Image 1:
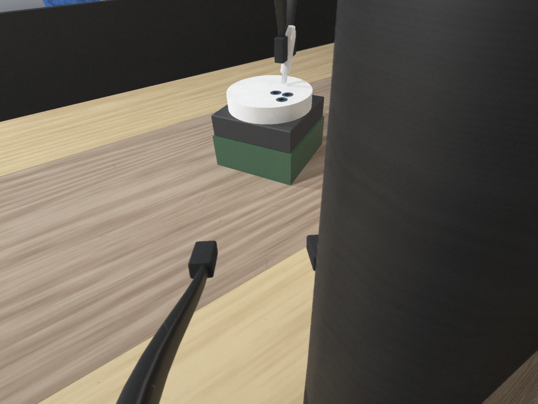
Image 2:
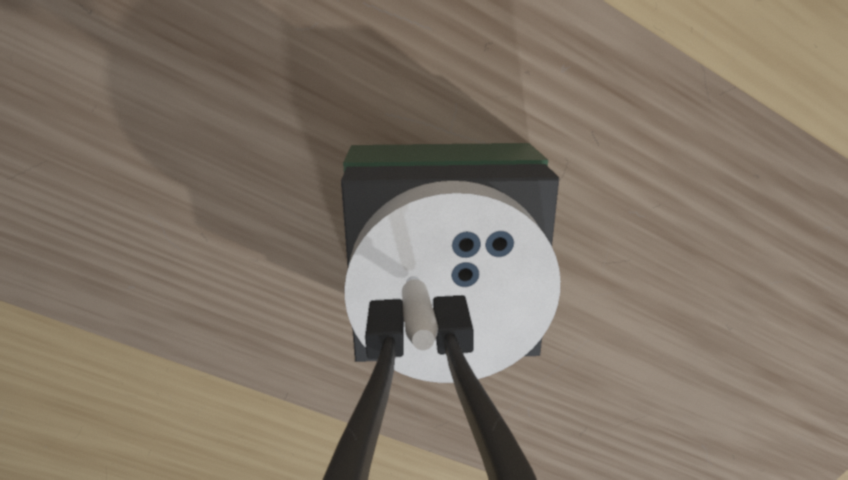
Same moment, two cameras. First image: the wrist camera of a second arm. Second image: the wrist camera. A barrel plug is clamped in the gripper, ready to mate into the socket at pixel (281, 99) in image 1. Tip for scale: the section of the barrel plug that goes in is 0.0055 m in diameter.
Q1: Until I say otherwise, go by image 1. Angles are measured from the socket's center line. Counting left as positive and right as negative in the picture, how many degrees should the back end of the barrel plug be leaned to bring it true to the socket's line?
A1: 8.2°

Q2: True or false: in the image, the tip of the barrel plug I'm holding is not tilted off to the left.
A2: False

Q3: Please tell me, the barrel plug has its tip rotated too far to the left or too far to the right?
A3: Too far to the left.

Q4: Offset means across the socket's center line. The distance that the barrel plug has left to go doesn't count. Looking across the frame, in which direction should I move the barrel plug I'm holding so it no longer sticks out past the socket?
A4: To the left.

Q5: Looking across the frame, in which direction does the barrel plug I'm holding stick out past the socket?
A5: To the right.

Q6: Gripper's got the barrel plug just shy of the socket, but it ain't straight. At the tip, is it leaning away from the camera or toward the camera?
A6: Away

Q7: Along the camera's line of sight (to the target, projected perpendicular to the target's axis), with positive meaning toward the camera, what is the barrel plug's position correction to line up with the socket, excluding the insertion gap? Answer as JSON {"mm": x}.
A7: {"mm": 35.3}

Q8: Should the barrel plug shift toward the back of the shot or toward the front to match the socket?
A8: Toward the front
